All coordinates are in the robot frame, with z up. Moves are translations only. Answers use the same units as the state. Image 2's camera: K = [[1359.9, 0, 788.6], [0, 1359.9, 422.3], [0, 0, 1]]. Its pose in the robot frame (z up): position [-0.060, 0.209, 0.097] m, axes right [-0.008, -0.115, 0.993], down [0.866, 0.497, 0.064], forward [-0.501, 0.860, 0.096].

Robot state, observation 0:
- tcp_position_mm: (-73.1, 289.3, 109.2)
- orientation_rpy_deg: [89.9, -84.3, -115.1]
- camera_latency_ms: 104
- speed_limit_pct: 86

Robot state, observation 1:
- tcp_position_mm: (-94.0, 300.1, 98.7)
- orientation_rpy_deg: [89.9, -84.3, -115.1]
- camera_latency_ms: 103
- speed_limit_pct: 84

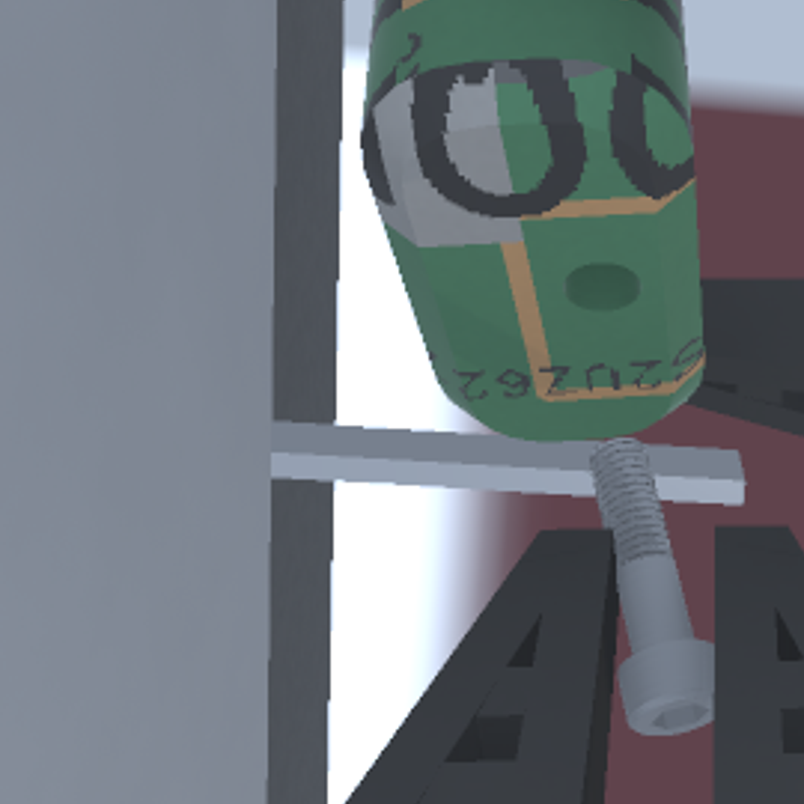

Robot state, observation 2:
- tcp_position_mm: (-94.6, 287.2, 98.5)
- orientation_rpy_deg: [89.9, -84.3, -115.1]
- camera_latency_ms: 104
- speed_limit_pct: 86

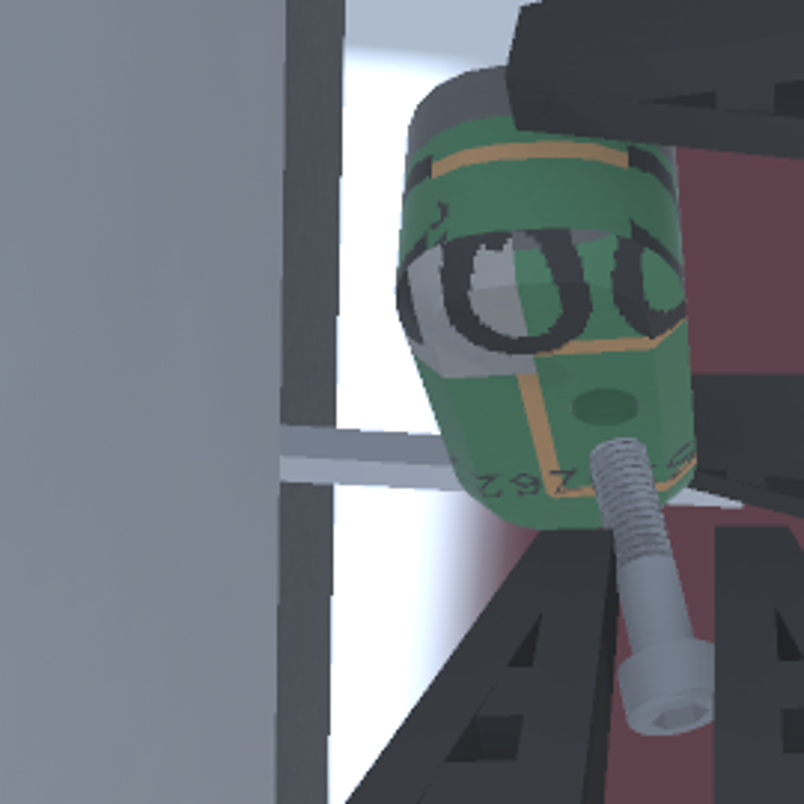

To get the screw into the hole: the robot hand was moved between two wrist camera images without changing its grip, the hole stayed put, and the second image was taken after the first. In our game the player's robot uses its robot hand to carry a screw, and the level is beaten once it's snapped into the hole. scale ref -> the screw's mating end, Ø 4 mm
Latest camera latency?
104 ms
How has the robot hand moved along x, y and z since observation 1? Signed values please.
(-0.6, -12.9, -0.2)
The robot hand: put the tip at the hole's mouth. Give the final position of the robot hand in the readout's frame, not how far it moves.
(-97.7, 286.6, 97.5)
